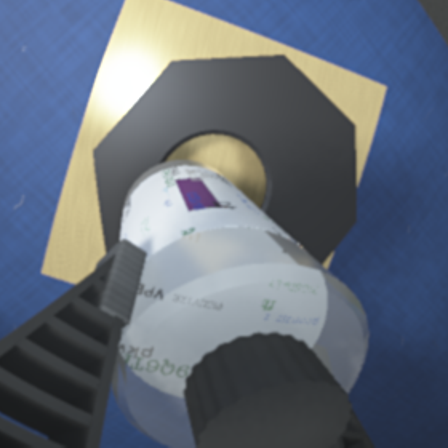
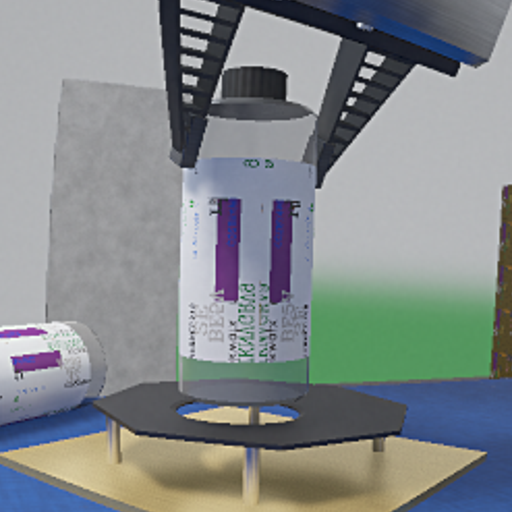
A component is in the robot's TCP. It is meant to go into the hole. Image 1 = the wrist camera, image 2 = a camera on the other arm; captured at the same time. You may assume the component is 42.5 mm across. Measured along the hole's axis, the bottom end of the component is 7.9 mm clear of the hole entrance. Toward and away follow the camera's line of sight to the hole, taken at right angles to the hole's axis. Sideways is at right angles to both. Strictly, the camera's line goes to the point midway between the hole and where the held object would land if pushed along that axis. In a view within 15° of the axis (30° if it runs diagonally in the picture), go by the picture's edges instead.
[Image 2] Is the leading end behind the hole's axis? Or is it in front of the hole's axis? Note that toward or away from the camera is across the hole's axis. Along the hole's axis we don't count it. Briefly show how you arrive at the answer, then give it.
Image 2: leading end at [244, 394], hole at [238, 408]
Image 1: leading end at [181, 215], hole at [213, 190]
Let g be the gap along the axis, d the offset away from image 2's camera, and s the offset to the right in image 2
s ≈ 1.9 mm
In image 2 it looks 4.6 mm out along the axis: 0.98 g + 0.2 d = 4.6
In image 1 it looks -15.0 mm across the axis (right is positive): 0.95 d - 0.32 s = -15.0
Solving: g = 7.8 mm, d = -15.1 mm
Final answer: In front
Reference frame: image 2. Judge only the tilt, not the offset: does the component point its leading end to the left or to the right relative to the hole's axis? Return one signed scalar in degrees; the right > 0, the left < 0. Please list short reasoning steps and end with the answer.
Leading end at [244, 394]
50 mm back along its center line: [247, 240]
If it were straight, that would be at [250, 240]
The difference has a component of 3.9 px to the left
At about 3.11 px/mm, that's 3.9 / 3.11 = 1.3 mm
Its rear end leans asin(1.3 / 50) = 1° that way, so its leading end points to the right
Final answer: 1
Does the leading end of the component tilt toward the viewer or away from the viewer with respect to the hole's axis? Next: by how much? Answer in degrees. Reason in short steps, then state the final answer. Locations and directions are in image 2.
If it were straight, the component would be seen about 79° from end-on
It's seen about 78° from end-on
Its rear end leans 79 - 78 = 1° toward the viewer, so its leading end points away from the viewer
Final answer: 1° away
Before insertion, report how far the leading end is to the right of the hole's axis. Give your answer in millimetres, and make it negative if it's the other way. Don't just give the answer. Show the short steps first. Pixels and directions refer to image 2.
Leading end at [244, 394], hole at [238, 408]
Gap along the axis ≈ 7.9 mm
Pushed straight in, it lands at [243, 418]
Its miss has a component of 5.5 px to the right
Scale that way ≈ 2.93 px/mm
Offset = 5.5 / 2.93 = 1.9 mm
Final answer: 1.9
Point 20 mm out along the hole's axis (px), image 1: [226, 205]
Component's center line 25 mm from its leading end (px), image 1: [191, 239]
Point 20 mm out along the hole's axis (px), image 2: [239, 351]
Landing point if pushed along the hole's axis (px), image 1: [178, 208]
